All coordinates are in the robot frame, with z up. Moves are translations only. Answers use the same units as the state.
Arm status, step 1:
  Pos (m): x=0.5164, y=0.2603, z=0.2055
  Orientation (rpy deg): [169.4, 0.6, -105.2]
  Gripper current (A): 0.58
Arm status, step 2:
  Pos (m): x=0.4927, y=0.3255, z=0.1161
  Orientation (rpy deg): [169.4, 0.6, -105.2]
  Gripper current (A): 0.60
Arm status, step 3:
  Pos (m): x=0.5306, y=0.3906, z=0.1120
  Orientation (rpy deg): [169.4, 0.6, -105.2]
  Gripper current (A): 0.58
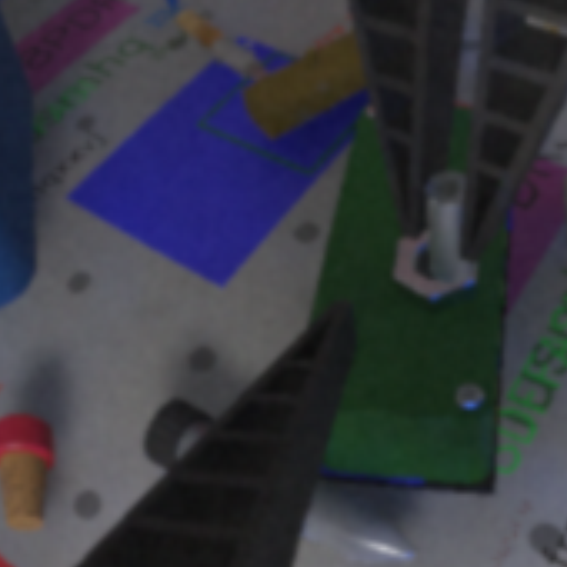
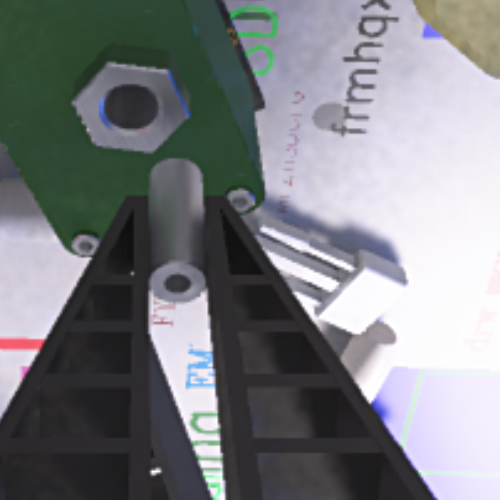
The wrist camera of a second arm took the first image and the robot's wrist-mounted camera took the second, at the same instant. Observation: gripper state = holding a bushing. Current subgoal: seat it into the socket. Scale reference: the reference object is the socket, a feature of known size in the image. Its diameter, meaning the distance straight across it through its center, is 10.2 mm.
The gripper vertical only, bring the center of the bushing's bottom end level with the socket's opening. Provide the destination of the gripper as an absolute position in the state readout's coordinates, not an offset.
x=0.5306, y=0.3906, z=0.1015

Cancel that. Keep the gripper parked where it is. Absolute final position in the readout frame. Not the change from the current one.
x=0.5306, y=0.3906, z=0.1120
